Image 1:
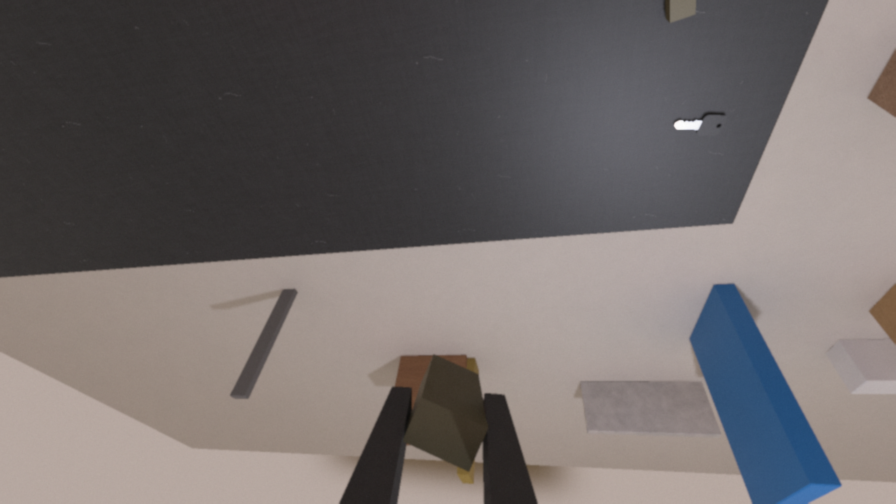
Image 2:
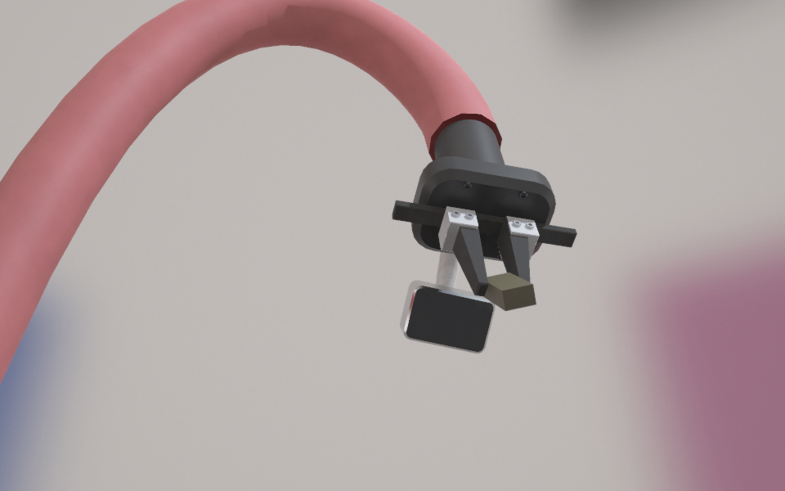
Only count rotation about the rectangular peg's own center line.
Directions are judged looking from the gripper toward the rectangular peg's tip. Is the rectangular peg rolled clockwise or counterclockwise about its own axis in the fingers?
Clockwise
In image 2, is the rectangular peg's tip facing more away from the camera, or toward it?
Toward
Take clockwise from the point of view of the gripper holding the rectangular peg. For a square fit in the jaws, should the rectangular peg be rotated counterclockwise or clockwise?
Counterclockwise
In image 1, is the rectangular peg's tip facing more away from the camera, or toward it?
Away
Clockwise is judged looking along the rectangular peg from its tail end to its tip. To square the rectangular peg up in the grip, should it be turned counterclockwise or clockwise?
Counterclockwise
